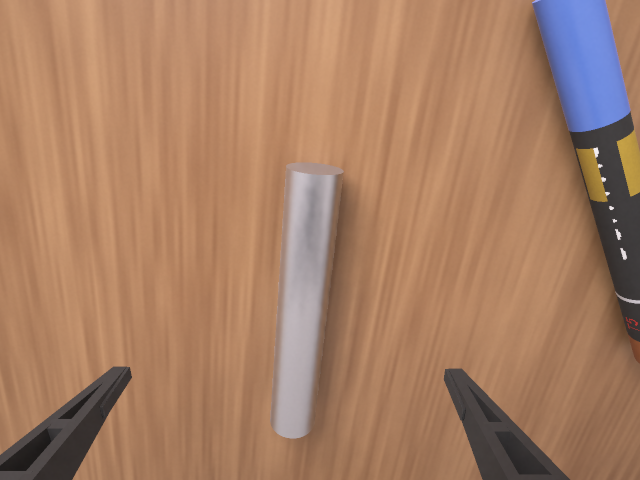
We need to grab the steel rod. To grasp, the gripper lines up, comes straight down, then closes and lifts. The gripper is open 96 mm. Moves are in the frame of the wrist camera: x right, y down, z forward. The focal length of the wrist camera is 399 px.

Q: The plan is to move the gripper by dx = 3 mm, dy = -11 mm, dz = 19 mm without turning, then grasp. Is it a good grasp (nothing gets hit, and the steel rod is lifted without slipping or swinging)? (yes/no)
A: no

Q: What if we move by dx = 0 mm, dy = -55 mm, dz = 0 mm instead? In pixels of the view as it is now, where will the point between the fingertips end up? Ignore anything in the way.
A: (287, 195)

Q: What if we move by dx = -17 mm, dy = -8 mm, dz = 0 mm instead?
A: (233, 347)

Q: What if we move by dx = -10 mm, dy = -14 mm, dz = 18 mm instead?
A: (262, 317)
